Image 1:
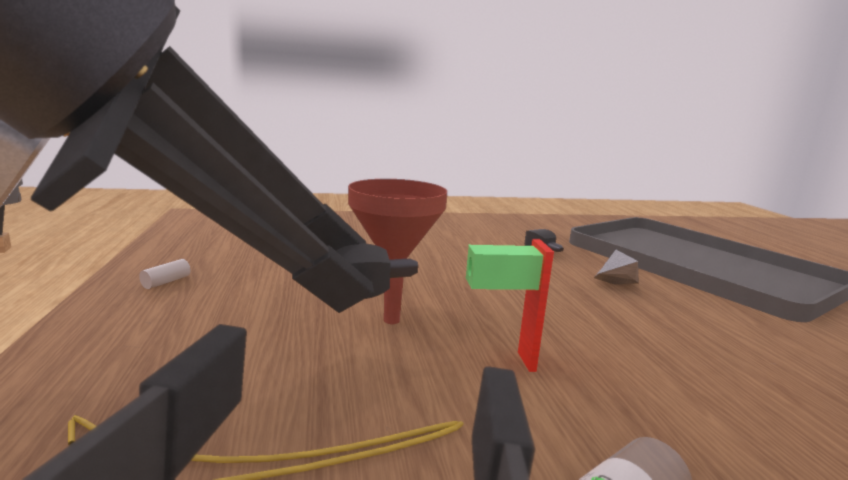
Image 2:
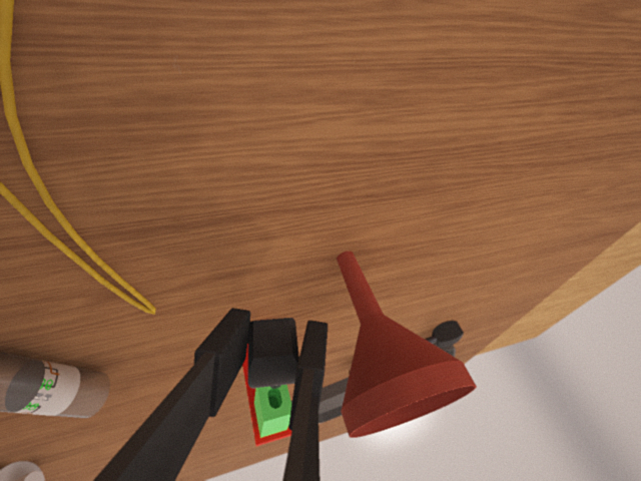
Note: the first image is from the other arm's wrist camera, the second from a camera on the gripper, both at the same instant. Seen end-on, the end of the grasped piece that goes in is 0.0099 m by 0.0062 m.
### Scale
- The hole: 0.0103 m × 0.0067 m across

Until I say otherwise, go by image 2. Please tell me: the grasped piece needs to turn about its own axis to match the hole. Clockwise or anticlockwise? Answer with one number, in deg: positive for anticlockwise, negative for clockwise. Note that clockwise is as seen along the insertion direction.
10
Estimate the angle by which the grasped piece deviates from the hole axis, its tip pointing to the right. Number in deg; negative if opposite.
6
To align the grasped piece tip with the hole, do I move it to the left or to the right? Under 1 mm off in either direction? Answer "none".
Right
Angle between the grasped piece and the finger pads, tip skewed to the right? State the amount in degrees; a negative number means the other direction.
0
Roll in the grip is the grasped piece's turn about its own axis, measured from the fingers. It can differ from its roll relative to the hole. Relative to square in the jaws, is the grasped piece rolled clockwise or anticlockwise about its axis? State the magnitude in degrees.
Anticlockwise, 15°
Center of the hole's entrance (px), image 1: (470, 266)
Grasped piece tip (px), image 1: (417, 267)
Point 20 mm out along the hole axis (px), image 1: (432, 265)
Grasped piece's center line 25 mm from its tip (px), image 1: (368, 270)
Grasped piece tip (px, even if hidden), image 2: (275, 380)
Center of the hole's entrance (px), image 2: (274, 397)
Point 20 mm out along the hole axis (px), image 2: (278, 385)
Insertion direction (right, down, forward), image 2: [-0.17, 0.64, 0.75]
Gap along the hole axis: 27.8 mm
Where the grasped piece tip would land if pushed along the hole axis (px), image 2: (271, 398)
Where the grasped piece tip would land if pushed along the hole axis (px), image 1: (470, 267)
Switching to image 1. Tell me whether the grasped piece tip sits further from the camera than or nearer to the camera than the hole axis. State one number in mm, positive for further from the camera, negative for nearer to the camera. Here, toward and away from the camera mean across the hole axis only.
-1.8
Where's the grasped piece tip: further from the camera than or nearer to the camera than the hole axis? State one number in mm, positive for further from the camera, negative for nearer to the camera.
-1.8
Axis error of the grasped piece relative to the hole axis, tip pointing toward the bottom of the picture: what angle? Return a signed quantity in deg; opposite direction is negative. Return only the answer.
-5
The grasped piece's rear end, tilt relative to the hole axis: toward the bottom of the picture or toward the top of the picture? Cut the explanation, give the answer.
Down
